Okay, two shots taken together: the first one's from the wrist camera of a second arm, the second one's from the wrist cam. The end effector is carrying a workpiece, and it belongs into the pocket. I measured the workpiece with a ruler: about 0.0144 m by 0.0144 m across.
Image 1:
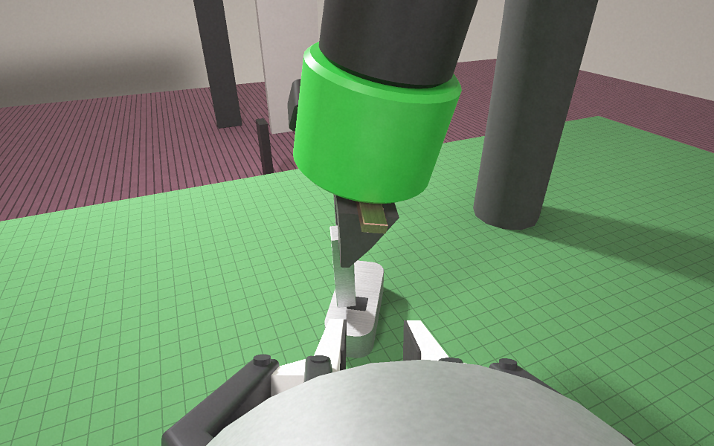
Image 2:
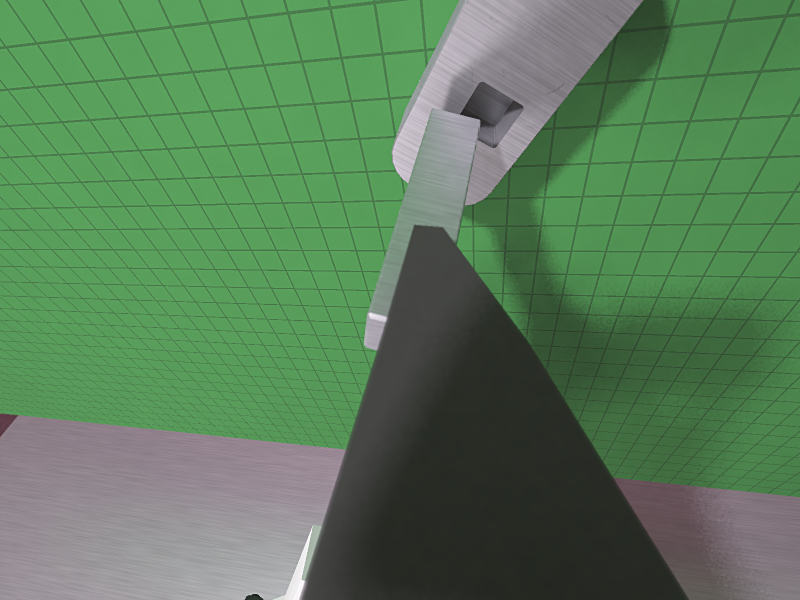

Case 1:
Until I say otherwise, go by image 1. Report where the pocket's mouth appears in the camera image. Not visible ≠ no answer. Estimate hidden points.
[357, 303]

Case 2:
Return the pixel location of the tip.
[345, 300]

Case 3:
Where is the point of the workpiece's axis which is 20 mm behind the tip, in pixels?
[344, 282]

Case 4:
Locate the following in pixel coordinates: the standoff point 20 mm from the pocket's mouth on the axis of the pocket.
[357, 283]

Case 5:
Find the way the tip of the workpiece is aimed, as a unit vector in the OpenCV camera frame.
[0.03, 0.77, 0.64]

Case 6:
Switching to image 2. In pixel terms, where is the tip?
[451, 134]

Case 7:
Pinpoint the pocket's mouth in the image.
[488, 116]

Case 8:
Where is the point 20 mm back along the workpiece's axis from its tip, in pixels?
[439, 178]

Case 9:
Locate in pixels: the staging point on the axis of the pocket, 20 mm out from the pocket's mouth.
[486, 150]

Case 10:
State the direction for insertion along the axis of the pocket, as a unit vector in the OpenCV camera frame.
[0.16, -0.74, 0.65]

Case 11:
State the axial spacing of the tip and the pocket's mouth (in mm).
8.0

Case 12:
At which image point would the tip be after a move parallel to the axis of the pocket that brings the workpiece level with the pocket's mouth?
[453, 121]

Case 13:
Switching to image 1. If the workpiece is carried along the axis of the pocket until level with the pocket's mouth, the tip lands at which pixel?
[345, 307]

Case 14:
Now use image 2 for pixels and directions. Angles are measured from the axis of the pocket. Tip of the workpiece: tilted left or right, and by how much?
Right by 3.3°

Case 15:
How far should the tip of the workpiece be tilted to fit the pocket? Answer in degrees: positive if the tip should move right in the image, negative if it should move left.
-3.3°

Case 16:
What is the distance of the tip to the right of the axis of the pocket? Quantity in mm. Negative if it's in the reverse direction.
-10.2

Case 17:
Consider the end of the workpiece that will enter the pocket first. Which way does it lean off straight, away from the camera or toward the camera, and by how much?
Toward the camera, 7.3°

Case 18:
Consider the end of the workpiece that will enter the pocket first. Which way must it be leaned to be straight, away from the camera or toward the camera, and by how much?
Away from the camera, 7.3°

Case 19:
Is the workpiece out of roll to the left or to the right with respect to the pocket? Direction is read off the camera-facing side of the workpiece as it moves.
Left

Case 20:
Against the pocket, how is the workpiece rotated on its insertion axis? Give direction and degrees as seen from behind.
Anticlockwise 16.7°

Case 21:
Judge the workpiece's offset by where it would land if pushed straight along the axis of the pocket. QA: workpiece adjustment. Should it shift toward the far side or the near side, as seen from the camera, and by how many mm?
Near side, 2.3 mm

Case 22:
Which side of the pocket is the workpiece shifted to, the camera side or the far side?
The far side, 2.3 mm.
